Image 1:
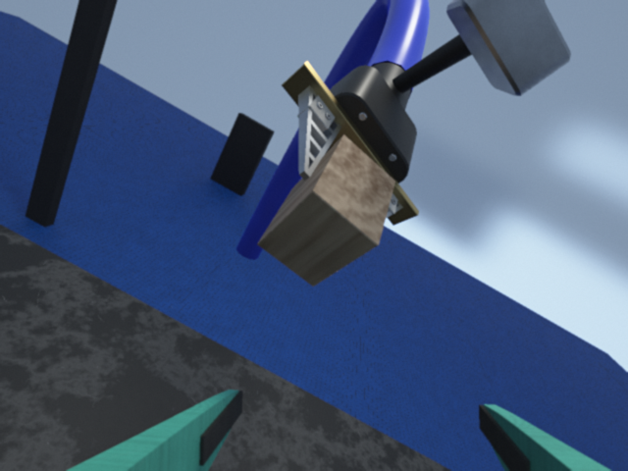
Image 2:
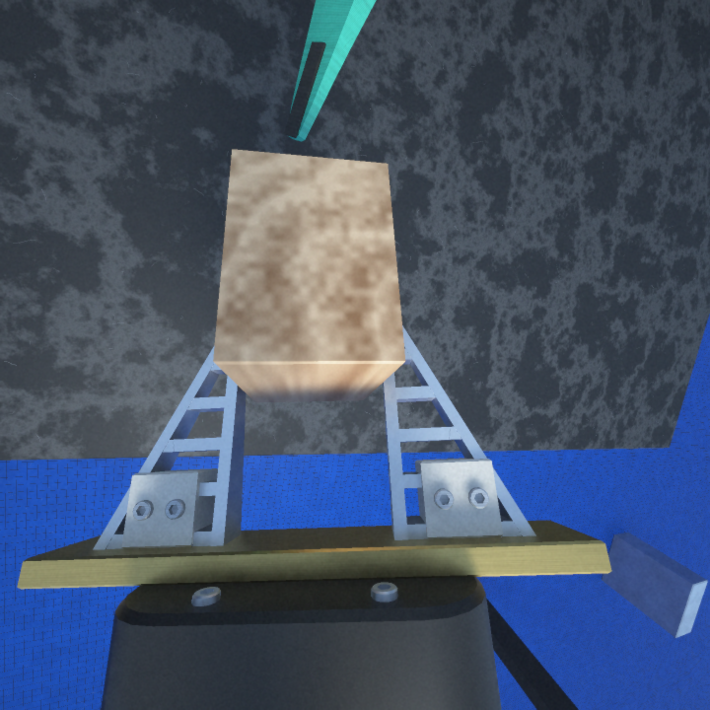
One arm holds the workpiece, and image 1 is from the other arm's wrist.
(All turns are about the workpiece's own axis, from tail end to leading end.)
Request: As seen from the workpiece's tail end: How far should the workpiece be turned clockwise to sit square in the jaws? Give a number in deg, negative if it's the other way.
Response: -11

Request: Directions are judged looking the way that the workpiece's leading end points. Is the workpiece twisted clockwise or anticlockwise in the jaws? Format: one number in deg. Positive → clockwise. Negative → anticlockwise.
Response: 11
